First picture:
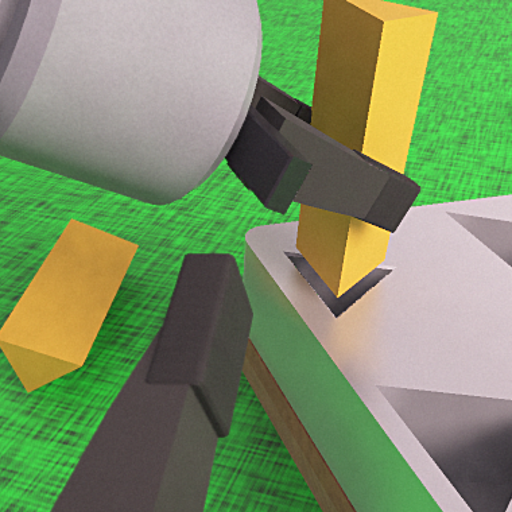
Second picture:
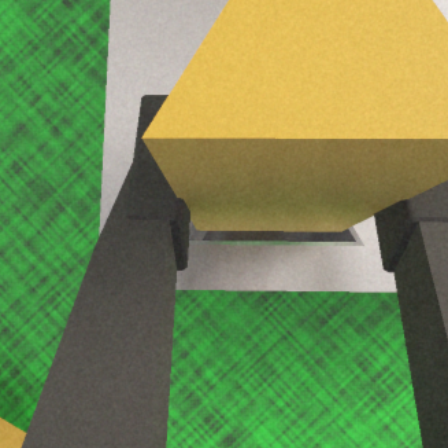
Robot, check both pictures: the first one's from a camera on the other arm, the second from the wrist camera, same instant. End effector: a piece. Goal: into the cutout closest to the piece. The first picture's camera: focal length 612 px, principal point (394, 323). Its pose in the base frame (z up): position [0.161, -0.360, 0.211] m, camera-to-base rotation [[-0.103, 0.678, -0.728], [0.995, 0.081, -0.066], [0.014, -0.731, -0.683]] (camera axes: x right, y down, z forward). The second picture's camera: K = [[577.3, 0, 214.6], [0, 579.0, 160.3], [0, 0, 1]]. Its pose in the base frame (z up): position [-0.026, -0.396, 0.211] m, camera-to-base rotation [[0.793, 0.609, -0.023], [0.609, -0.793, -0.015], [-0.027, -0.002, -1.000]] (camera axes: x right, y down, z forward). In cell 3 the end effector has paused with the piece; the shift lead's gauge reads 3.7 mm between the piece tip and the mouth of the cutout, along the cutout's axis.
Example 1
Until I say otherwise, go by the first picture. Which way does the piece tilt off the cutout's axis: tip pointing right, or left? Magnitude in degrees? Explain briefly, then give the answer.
Tip at (339, 267)
50 mm back along its center line: (361, 135)
If it were straight, that would be at (359, 135)
The difference has a component of 2.3 px right
At about 3.16 px/mm, that's 2.3 / 3.16 = 0.7 mm
Its tail end leans asin(0.7 / 50) = 1° that way, so its tip points left
Final answer: Left, 1°

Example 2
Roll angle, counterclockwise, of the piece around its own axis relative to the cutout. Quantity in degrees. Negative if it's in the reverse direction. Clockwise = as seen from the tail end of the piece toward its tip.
0

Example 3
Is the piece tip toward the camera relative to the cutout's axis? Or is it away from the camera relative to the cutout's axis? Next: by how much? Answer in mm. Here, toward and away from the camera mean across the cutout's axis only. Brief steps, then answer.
Tip at (339, 267), cutout at (339, 277)
Gap along the axis ≈ 3.7 mm
Pushed straight in, it lands at (338, 275)
Its miss has a component of 1.5 px away from the camera
Scale that way ≈ 1.49 px/mm
Offset = 1.5 / 1.49 = 1.0 mm
Final answer: Away, 1.0 mm

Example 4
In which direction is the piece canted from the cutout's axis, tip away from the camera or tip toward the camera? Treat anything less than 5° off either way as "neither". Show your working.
If it were straight, the piece would be seen about 58° from end-on
It's seen about 58° from end-on
Its tail end leans 58 - 58 = 0°
Final answer: neither
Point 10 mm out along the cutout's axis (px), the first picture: (342, 254)
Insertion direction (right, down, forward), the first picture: [-0.18, 0.78, 0.60]
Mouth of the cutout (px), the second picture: (272, 192)
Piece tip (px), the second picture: (268, 189)
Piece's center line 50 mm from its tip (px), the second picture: (289, 137)
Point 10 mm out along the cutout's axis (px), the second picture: (275, 186)
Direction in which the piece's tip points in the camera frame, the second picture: [0.03, 0.21, 0.98]
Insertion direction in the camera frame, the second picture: [0.03, 0.19, 0.98]
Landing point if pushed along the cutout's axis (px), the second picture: (267, 192)
